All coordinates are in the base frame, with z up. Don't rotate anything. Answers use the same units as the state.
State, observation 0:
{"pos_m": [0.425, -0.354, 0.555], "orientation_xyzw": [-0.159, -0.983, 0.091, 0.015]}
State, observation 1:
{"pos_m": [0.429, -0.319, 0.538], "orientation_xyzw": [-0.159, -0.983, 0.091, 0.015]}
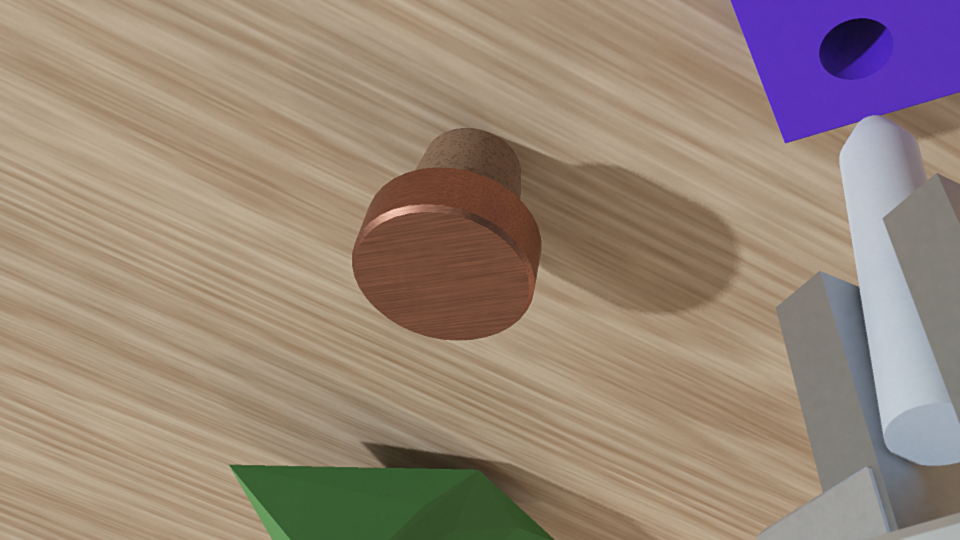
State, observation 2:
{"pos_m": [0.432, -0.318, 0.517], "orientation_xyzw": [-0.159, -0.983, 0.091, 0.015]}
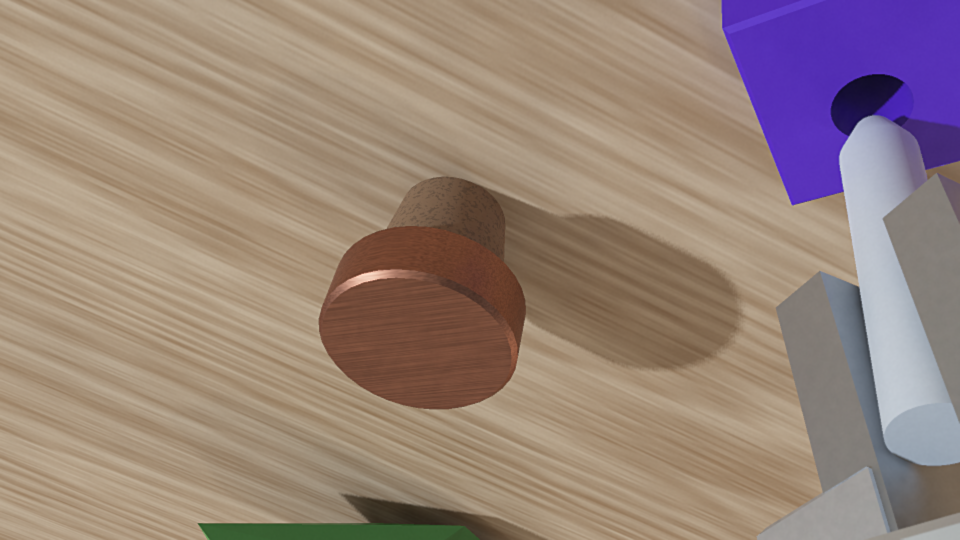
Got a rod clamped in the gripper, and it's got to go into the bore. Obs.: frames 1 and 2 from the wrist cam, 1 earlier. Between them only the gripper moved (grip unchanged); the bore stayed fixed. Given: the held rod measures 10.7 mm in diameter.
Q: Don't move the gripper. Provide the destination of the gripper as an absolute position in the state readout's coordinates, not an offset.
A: [0.432, -0.318, 0.517]
